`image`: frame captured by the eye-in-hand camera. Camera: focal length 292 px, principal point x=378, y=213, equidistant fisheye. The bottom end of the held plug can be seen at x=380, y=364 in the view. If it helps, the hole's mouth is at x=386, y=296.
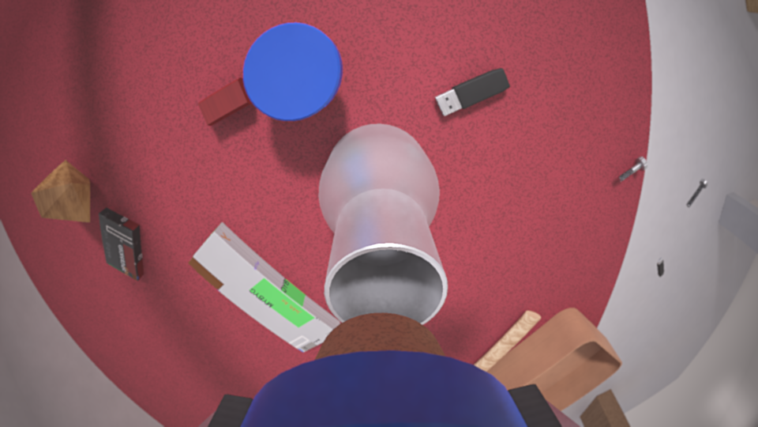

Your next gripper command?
Tilt the held plug's tail end 17° away from the camera, pivoting on its leading end. Shift the held plug 2.6 mm right and 0.9 mm toward the camera. Then push it straight in.
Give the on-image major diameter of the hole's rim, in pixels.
114
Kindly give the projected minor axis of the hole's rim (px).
83
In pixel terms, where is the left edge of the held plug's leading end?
x=319, y=364
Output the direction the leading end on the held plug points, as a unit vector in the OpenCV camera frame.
[-0.01, -0.18, 0.98]
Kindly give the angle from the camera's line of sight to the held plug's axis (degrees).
40
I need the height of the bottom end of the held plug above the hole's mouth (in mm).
23.3
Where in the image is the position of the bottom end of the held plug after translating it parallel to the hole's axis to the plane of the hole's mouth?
x=377, y=299
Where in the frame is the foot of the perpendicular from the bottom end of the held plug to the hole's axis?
x=391, y=361
